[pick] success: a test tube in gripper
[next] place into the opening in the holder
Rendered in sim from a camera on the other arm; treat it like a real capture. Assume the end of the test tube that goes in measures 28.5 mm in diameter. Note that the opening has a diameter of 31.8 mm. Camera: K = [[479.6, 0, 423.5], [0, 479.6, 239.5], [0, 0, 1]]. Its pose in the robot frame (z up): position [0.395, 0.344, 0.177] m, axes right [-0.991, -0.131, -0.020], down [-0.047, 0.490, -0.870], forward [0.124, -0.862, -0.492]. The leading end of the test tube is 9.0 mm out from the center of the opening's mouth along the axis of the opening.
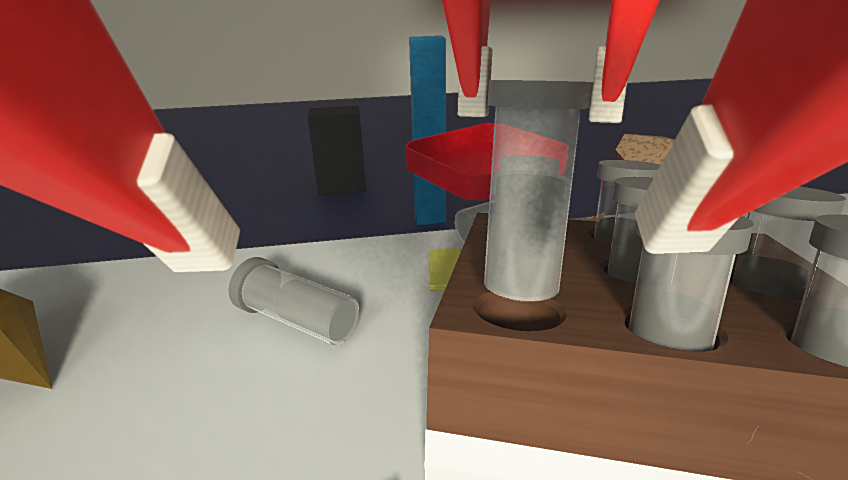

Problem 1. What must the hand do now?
It's lined up and straight, so guide it straight in.

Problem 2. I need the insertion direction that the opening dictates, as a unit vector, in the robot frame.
[0.02, 0.20, -0.98]

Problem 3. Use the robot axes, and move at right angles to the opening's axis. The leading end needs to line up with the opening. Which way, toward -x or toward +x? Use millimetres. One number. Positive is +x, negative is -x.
0.0

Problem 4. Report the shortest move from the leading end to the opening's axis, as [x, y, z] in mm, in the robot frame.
[0.0, 0.3, 0.1]
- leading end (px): (520, 287)
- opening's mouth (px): (518, 308)
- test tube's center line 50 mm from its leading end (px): (532, 156)
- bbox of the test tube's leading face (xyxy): [487, 274, 554, 301]
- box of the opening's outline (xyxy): [478, 291, 560, 328]
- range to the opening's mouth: 19.3 cm
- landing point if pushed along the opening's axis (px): (519, 308)
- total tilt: 0°
